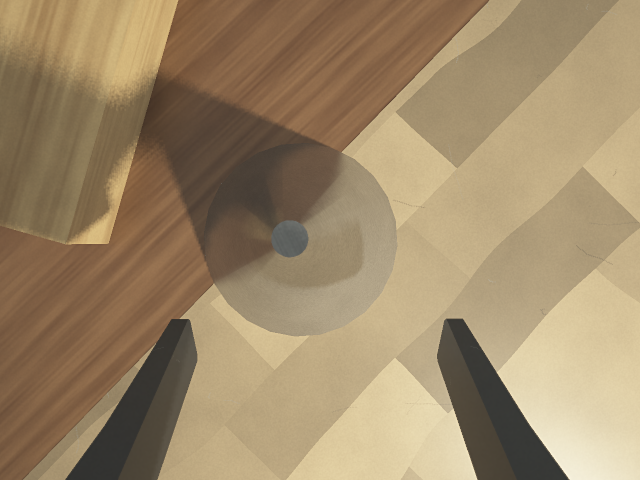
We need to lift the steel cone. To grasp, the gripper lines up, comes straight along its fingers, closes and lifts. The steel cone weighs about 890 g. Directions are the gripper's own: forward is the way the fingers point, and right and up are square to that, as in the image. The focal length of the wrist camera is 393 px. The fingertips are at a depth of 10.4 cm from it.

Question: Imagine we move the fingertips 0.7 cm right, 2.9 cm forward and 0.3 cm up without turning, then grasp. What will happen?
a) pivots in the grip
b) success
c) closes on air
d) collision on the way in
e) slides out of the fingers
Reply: d

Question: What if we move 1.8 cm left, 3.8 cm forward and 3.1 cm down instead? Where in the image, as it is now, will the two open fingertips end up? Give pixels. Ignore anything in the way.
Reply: (188, 327) and (356, 327)

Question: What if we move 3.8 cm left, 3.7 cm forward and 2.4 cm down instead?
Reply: (129, 316) and (303, 316)

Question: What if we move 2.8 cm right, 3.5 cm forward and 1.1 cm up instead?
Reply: (302, 236) and (500, 236)

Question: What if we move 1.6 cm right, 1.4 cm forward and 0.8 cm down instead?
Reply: (264, 325) and (477, 325)

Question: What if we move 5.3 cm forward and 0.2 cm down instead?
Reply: (232, 244) and (402, 244)
